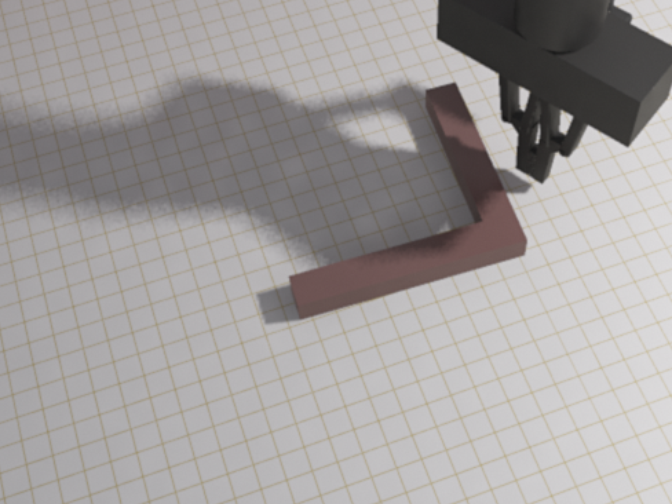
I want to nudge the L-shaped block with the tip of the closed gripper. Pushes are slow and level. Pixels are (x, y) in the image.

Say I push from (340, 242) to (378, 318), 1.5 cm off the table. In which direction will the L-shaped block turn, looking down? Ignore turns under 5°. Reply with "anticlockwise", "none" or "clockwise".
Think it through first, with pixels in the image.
In the image, it goes mostly down.
The center of mass is at (435, 217).
The push's line passes left of the center of mass.
Pushing down, left of the center of mass, turns it counterclockwise.
Answer: anticlockwise
